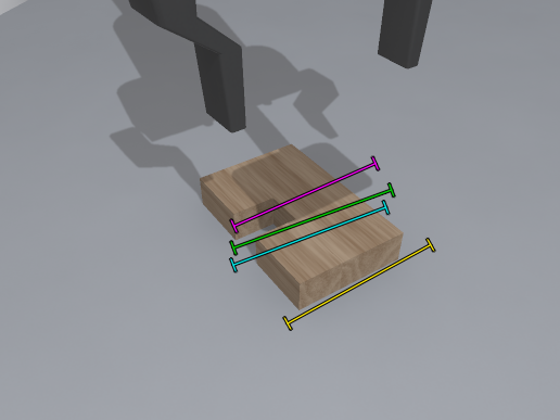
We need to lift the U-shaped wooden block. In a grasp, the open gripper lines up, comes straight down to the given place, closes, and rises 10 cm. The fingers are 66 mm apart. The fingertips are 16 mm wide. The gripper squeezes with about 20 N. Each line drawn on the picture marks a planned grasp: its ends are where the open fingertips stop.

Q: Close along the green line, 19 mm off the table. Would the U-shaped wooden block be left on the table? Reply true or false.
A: true
